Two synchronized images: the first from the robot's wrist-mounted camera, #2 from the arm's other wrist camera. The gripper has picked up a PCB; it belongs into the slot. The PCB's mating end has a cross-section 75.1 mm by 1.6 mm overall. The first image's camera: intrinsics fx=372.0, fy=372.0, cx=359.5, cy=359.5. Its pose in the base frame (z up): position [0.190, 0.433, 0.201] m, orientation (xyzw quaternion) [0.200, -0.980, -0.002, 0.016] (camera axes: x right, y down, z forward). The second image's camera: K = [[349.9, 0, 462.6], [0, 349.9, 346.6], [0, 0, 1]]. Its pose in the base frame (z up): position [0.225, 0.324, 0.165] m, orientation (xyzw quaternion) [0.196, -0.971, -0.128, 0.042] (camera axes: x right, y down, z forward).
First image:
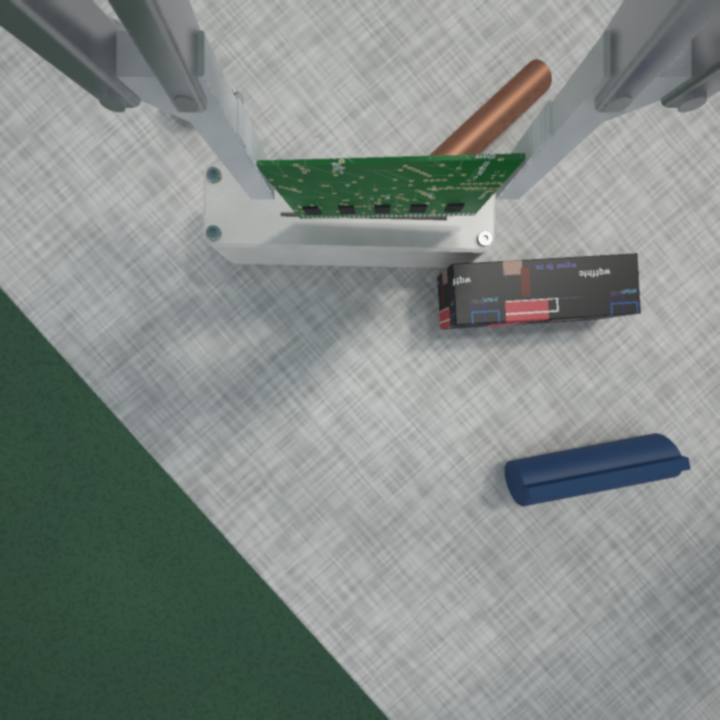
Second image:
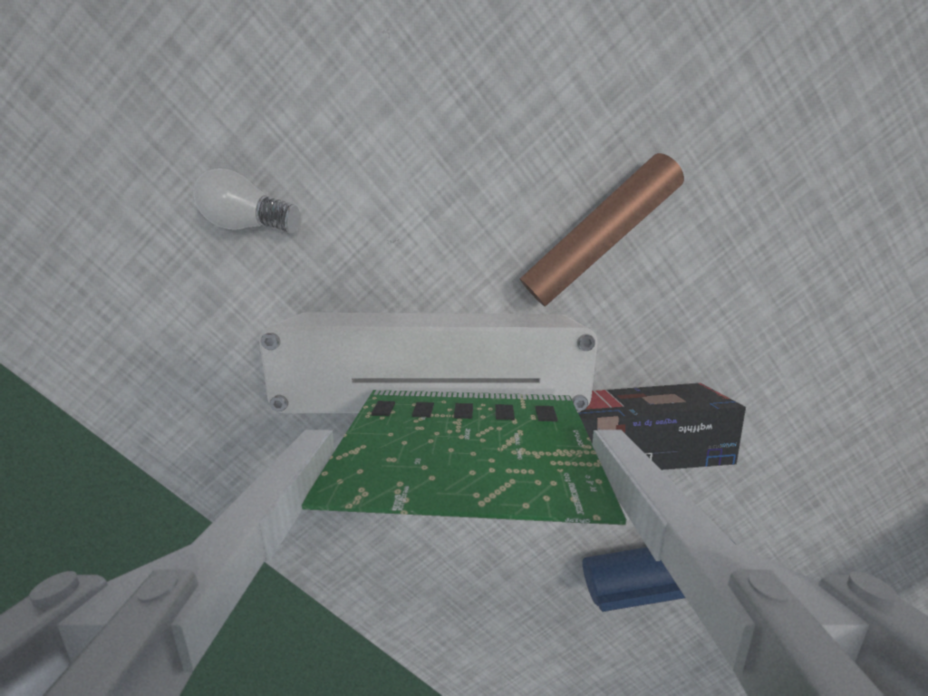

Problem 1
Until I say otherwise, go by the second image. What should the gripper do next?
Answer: Tilt the PCB's back end 5 deg right and 6 deg toward the camera, pivoting on its leading end. Shift the PCB 8.9 mm left and 2.9 mm toward the camera. Then slide it straight in.
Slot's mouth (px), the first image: [364, 216]
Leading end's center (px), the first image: [385, 215]
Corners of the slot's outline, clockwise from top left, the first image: [283, 212], [444, 215], [444, 220], [283, 216]
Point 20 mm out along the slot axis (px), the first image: [366, 197]
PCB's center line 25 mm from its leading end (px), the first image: [386, 196]
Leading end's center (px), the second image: [469, 394]
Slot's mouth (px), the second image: [446, 380]
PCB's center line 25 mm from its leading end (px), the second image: [466, 432]
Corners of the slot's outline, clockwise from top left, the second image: [354, 378], [536, 378], [536, 383], [355, 383]
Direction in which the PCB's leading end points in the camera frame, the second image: [0.06, -0.36, 0.93]
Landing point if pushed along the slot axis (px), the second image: [469, 386]
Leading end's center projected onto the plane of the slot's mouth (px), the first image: [384, 222]
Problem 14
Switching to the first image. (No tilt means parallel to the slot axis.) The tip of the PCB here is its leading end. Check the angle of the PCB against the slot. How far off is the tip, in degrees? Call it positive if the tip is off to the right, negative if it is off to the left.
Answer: +4°
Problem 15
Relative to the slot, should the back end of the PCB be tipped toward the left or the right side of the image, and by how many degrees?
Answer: Toward the right side, 4 degrees
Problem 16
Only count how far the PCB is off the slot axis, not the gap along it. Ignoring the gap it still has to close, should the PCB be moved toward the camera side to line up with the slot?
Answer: No
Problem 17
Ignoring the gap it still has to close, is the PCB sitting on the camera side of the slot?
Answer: Yes
